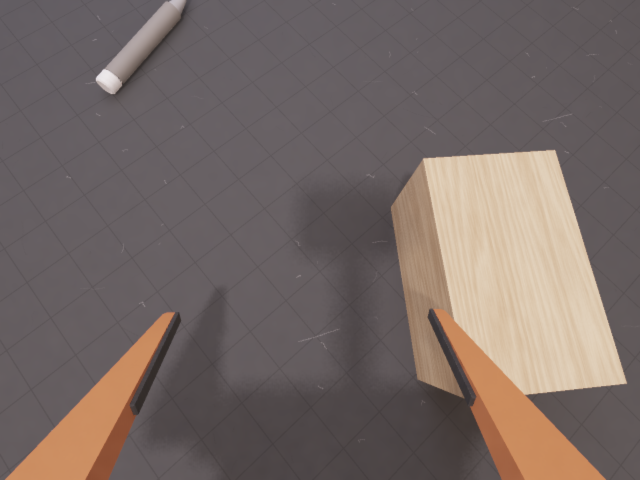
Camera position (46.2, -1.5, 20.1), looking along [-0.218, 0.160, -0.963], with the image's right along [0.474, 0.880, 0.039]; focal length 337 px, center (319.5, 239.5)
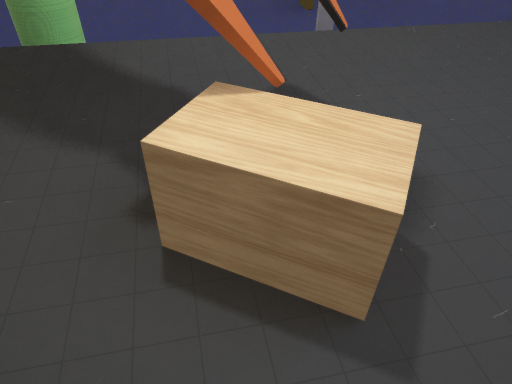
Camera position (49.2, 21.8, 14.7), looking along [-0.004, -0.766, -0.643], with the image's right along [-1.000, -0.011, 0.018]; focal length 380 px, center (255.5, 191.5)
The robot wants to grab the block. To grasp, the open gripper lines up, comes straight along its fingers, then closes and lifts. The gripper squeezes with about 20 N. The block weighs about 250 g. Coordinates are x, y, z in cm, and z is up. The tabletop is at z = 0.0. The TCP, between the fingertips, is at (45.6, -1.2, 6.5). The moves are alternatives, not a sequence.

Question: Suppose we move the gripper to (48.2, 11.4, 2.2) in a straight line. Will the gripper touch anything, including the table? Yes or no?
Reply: Yes

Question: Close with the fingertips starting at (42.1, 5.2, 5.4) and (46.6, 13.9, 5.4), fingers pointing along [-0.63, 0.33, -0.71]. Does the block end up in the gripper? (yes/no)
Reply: yes

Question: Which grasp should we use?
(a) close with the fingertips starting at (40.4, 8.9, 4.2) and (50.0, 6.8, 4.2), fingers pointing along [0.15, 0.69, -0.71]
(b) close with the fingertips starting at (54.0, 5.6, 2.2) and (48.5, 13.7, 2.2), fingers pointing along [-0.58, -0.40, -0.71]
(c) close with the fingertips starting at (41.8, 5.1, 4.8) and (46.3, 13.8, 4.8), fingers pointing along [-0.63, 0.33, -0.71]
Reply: (c)

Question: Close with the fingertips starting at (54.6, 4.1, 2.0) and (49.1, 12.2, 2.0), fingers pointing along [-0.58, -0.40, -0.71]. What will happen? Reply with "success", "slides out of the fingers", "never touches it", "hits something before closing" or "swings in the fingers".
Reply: slides out of the fingers

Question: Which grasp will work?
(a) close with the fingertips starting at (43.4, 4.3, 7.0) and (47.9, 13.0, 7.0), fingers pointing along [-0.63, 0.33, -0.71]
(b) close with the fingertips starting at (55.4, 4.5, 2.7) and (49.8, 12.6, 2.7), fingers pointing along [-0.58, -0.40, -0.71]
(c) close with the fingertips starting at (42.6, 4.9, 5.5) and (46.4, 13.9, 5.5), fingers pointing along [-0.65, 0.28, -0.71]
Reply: (c)

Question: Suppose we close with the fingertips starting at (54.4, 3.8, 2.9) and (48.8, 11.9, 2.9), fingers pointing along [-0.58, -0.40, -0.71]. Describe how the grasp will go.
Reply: It slips out as the fingers close.

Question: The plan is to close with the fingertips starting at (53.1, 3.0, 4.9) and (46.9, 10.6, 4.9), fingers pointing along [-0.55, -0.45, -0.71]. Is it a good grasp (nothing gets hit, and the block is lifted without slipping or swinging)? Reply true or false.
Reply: false

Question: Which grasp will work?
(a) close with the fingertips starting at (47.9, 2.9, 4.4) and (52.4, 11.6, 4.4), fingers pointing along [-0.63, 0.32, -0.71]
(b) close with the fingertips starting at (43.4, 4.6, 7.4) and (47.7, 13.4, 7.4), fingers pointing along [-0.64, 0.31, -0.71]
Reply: (a)

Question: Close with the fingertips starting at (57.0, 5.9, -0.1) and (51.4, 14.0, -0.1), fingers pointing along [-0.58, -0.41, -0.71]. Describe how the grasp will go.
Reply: A finger hits the table on the way in.

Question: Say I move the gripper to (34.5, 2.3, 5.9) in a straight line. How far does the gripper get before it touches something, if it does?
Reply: All the way
